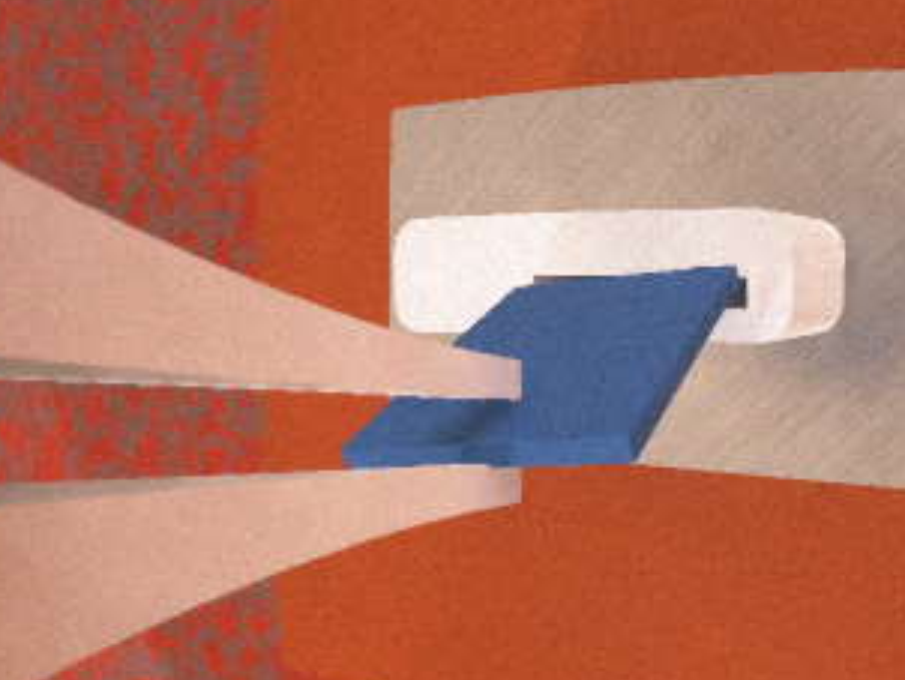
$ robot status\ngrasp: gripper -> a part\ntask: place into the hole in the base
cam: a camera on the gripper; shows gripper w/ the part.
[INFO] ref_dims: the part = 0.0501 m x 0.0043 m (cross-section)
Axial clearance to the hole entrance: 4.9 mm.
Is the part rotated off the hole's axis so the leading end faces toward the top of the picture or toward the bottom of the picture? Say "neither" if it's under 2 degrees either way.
up
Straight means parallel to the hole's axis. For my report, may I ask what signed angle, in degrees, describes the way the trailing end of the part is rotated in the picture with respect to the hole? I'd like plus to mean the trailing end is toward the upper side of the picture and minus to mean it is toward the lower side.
-19.6°
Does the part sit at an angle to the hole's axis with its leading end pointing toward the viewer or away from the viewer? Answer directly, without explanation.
away
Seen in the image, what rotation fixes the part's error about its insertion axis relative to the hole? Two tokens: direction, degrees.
clockwise 4.4
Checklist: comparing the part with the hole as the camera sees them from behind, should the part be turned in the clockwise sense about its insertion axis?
Yes
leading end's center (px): (623, 284)
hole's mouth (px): (634, 291)
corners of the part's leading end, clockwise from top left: (516, 286), (736, 264), (740, 284), (520, 304)
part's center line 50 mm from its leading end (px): (534, 387)
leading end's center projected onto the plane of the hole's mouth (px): (634, 284)
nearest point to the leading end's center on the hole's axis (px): (623, 291)
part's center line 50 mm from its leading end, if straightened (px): (485, 289)
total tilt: 21.2 degrees
